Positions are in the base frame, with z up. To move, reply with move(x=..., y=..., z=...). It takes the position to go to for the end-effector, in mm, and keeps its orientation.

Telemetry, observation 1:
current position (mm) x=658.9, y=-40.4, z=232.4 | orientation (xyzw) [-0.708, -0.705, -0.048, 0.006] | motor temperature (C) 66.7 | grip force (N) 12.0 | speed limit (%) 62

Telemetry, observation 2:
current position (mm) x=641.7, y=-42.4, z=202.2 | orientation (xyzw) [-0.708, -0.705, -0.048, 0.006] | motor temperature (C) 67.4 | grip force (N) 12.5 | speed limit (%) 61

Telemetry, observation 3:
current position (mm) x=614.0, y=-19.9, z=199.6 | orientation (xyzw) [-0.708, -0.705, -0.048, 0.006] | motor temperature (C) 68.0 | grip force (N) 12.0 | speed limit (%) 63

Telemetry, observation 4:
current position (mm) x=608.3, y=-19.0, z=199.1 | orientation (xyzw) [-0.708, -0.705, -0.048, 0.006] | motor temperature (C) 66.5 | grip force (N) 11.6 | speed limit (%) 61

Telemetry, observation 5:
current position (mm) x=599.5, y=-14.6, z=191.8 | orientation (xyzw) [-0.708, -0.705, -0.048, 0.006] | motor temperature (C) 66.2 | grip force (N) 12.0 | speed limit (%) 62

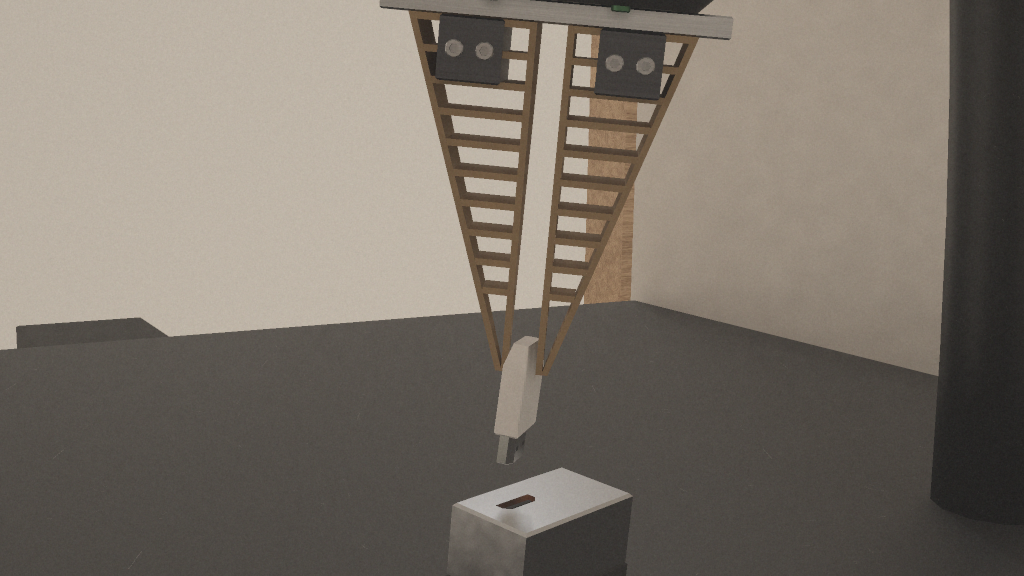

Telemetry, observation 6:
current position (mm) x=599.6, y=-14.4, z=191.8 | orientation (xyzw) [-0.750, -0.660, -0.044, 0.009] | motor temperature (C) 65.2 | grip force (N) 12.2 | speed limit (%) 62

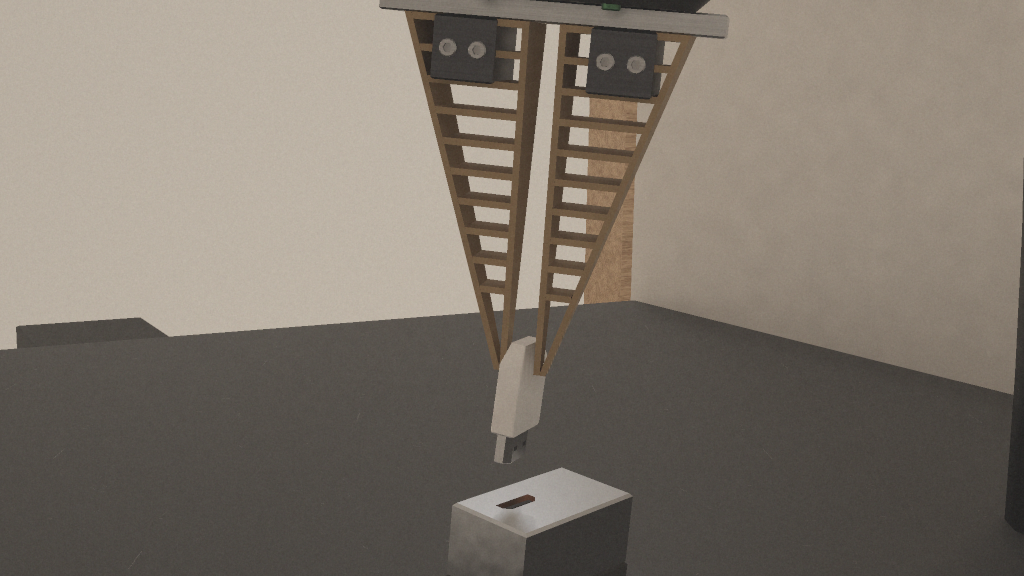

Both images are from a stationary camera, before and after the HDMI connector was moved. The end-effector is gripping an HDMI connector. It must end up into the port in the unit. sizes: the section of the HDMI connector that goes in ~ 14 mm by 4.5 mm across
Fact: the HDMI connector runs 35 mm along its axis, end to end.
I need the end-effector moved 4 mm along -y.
move(x=599.6, y=-18.4, z=191.8)
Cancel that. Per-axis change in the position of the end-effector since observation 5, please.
x=0.1, y=0.2, z=0.0
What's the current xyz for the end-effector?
x=599.6, y=-14.4, z=191.8
